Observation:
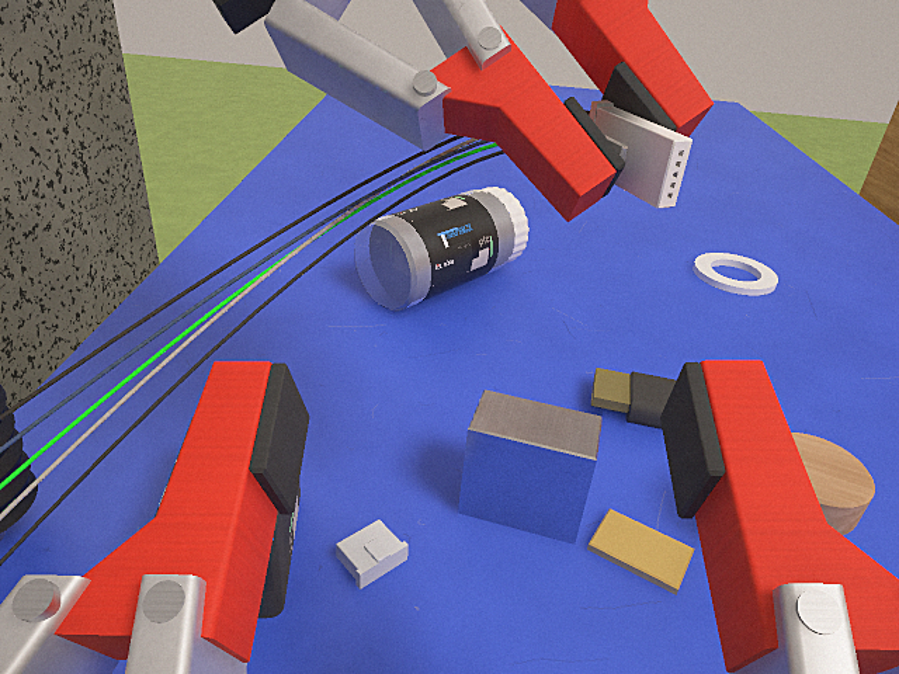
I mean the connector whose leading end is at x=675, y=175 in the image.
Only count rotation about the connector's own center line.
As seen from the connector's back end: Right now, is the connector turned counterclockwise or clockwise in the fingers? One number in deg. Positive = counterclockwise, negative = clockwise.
30.8
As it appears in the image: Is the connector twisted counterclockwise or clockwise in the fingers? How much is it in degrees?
30.8 degrees clockwise
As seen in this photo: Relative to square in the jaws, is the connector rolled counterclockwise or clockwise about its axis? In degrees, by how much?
30.8 degrees clockwise
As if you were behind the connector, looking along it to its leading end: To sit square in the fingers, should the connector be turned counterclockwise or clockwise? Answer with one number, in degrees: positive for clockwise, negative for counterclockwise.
30.8
